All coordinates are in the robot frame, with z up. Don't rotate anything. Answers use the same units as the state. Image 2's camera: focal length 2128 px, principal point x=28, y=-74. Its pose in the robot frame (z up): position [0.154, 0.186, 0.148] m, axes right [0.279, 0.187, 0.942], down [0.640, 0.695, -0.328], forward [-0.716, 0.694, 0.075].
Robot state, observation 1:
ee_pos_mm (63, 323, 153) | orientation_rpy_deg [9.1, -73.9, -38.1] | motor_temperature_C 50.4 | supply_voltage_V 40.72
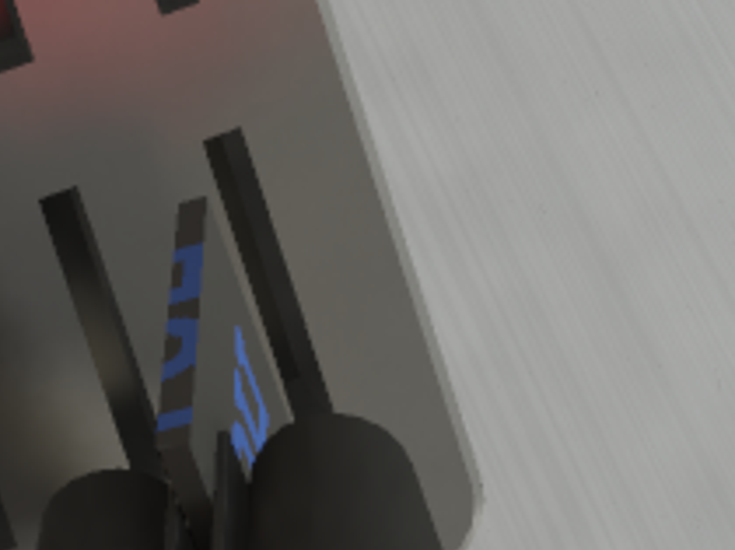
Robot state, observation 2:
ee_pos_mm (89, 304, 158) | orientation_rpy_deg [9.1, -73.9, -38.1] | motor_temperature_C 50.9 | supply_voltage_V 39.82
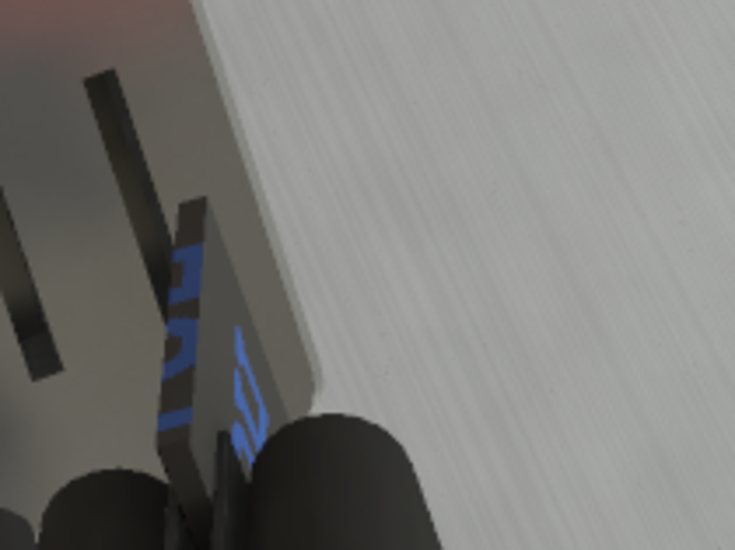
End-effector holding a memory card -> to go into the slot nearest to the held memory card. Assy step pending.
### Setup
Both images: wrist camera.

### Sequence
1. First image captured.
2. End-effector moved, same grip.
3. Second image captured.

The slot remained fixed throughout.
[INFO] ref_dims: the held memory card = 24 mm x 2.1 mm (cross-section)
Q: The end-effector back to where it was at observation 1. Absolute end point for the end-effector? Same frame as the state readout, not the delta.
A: (63, 323, 153)

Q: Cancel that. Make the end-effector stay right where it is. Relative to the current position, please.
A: (0, 0, 0)

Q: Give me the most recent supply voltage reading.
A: 39.82 V
